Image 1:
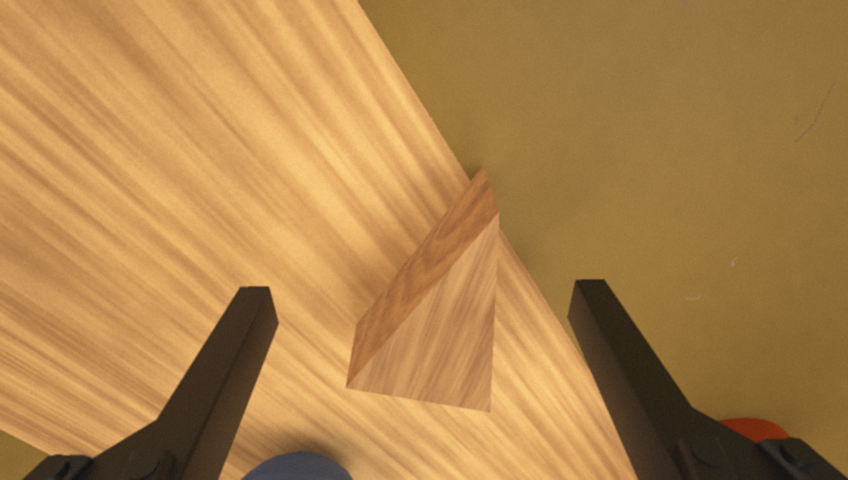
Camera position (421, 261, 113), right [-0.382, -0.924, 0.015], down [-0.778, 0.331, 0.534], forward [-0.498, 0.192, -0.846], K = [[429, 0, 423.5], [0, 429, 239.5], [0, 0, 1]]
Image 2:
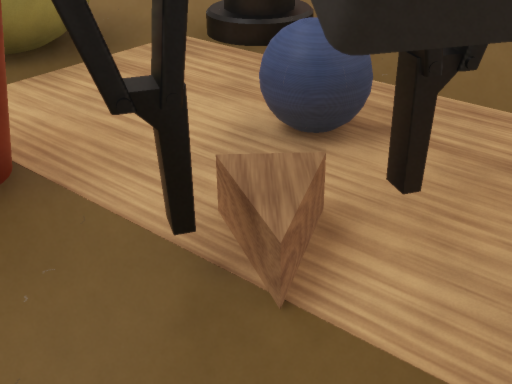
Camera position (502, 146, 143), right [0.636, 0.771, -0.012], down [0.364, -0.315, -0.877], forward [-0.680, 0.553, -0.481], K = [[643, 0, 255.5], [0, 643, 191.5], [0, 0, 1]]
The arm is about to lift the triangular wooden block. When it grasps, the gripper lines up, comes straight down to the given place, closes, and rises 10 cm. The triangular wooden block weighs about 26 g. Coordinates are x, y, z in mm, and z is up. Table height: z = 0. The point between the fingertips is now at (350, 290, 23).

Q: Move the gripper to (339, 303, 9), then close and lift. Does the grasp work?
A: Yes.

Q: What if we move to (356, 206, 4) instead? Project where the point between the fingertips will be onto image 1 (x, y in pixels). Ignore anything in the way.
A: (705, 143)
